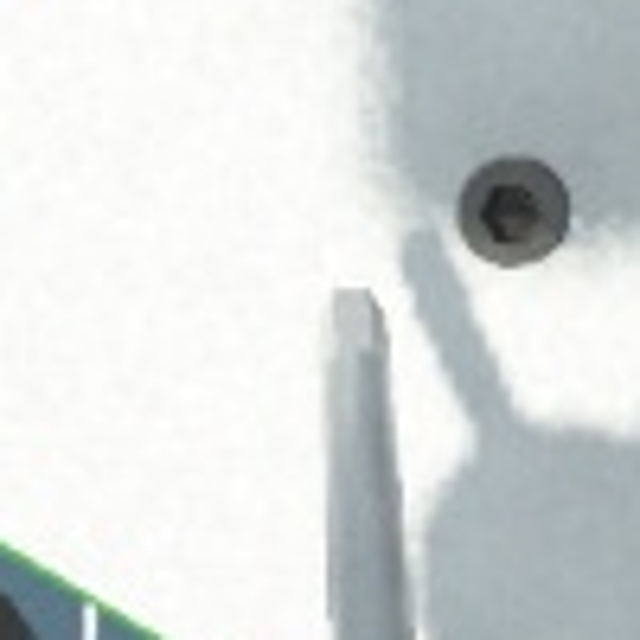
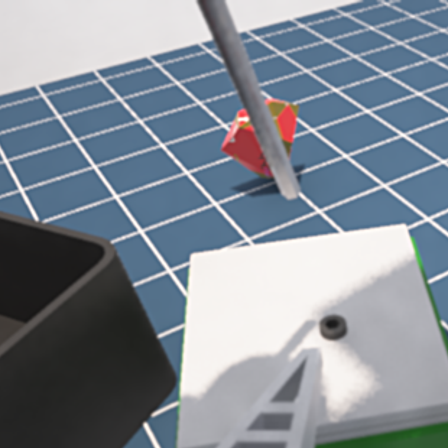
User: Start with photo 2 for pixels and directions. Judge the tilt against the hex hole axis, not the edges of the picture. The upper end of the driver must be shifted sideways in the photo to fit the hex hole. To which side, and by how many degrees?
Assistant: Right, 7°
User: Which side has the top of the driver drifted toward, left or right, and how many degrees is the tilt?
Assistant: Left, 7°
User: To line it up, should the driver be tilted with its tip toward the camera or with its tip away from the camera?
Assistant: Tilt it 21° with its tip toward the camera.
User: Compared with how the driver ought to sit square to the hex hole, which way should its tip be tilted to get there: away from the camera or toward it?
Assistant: Toward it
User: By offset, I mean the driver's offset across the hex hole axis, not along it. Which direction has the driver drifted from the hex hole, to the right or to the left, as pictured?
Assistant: It has drifted to the left.
